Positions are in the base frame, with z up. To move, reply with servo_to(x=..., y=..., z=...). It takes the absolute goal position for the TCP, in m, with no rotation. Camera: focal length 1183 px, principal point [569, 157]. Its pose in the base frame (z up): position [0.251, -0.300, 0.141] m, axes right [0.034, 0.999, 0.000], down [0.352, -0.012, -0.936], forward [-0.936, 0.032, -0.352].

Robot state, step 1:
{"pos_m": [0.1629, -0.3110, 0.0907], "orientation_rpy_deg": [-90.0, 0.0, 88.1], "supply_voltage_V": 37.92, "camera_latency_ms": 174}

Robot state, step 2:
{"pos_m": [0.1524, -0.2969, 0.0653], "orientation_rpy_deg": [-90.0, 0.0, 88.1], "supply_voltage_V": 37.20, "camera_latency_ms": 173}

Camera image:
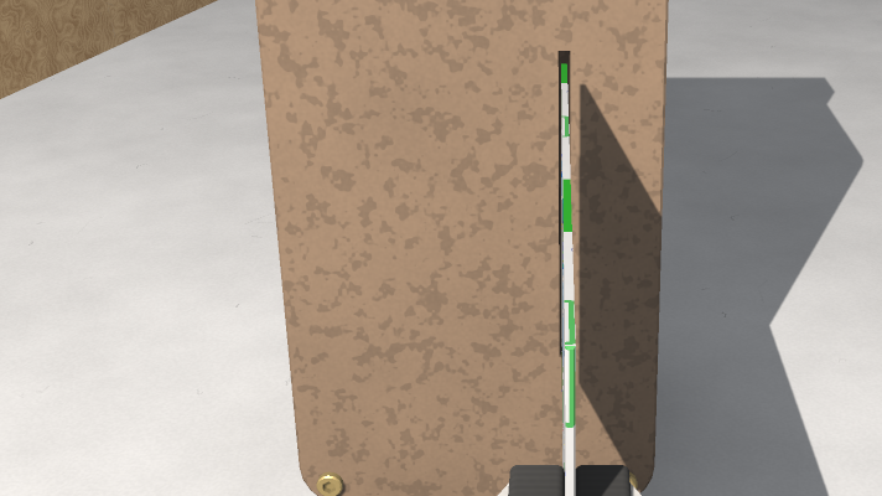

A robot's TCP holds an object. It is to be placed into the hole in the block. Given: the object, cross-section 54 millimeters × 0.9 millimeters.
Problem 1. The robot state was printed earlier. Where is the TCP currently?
[0.1524, -0.2969, 0.0653]
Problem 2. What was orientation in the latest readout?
[-90.0, 0.0, 88.1]
